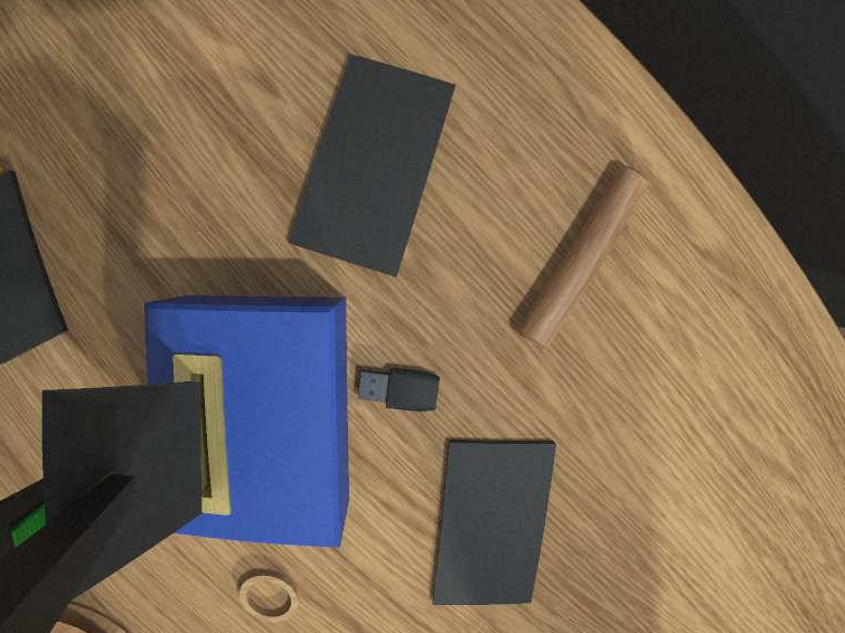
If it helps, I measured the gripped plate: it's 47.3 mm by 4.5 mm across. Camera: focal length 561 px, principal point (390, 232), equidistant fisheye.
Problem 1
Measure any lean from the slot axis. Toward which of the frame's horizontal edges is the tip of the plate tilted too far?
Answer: Toward the bottom edge

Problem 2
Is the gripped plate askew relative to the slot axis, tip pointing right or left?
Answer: right

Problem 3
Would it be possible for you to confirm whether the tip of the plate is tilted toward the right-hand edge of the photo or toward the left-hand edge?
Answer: It is tilted toward the right-hand edge.

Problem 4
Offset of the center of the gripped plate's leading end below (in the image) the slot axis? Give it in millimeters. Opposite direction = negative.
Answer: 1.9

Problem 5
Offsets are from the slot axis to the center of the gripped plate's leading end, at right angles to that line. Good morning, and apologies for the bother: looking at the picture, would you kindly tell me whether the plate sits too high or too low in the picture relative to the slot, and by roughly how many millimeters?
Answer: Too low, by 1.9 mm

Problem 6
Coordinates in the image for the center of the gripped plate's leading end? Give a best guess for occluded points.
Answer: (195, 448)

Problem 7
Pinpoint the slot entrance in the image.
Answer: (200, 437)

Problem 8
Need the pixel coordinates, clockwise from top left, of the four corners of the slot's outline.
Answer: (190, 373), (203, 374), (212, 498), (199, 497)

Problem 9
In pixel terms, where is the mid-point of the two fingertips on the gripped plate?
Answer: (103, 480)

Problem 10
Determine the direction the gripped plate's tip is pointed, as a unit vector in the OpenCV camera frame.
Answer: [0.04, 0.22, 0.98]

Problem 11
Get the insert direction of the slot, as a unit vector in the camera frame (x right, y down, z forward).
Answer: [0.01, 0.05, 1.00]

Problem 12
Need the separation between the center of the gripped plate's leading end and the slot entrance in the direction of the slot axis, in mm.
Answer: 6.1 mm

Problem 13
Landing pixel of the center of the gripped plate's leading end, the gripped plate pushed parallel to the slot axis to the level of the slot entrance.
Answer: (200, 442)
